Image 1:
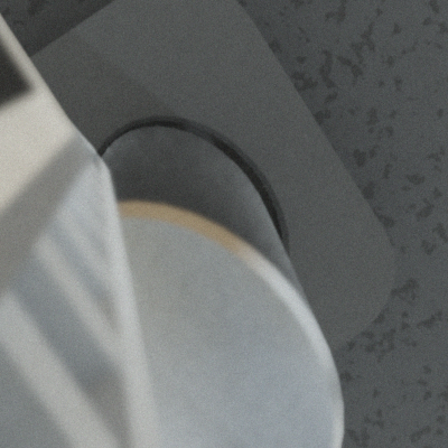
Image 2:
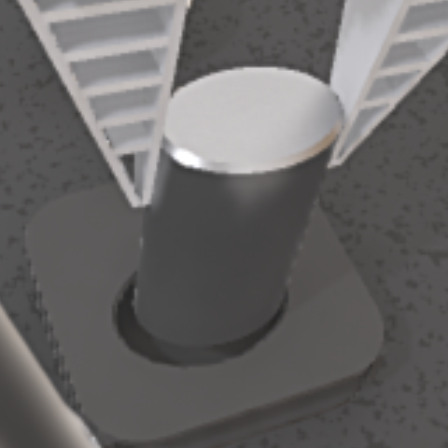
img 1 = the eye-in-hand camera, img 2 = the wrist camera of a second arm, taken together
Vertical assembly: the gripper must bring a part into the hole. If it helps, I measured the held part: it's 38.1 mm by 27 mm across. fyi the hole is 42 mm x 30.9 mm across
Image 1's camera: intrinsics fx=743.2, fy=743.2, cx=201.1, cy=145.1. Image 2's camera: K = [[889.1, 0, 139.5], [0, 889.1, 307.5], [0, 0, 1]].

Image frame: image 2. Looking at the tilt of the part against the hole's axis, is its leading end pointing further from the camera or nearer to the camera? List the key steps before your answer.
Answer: Leading end at [209, 298]
50 mm back along its center line: [243, 148]
If it were straight, that would be at [230, 164]
The difference has a component of 18.3 px further from the camera
At about 4.0 px/mm, that's 18.3 / 4.0 = 4.6 mm
Its tail end leans asin(4.6 / 50) = 5° that way, so its leading end points nearer to the camera
So: Nearer

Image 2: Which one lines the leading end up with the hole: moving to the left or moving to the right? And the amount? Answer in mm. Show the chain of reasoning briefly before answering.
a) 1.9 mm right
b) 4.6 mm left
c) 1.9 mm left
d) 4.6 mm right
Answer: Leading end at [209, 298], hole at [200, 304]
Gap along the axis ≈ 2.0 mm
Pushed straight in, it lands at [208, 303]
Its miss has a component of 7.7 px to the right
Scale that way ≈ 4.15 px/mm
Offset = 7.7 / 4.15 = 1.9 mm
So: c

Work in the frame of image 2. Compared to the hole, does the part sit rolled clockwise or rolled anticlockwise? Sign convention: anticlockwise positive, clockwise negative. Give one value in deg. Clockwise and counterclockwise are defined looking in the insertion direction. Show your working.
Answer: Across its leading end, its midline runs from [142, 320] to [273, 278]
Matched to the hole, that would run from [140, 316] to [275, 281]
So it's rolled about 4° anticlockwise
So: 4

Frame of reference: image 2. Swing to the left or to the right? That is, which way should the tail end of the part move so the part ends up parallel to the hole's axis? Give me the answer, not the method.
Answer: Left

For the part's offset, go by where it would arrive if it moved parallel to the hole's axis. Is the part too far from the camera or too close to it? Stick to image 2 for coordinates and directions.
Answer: Too far from the camera, by 0.6 mm.

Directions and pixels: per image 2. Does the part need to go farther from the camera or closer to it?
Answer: Closer to the camera, by 0.6 mm.

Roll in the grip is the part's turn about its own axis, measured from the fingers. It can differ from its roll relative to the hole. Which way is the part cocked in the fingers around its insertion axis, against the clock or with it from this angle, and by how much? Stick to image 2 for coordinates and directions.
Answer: Against the clock, 6°

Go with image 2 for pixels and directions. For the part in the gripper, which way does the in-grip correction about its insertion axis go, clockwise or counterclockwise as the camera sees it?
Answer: clockwise
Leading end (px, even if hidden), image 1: [185, 222]
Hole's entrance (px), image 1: [189, 229]
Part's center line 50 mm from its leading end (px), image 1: [185, 340]
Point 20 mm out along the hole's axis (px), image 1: [202, 268]
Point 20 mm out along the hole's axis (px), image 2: [207, 258]
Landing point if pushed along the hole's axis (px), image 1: [184, 219]

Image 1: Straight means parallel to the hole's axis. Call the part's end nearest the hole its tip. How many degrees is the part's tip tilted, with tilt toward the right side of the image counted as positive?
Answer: 5°

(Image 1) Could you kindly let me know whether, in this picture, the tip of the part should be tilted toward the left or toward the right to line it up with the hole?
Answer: The tip should be tilted toward the left.

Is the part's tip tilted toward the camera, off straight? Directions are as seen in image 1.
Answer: No.

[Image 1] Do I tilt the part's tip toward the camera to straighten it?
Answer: Yes.
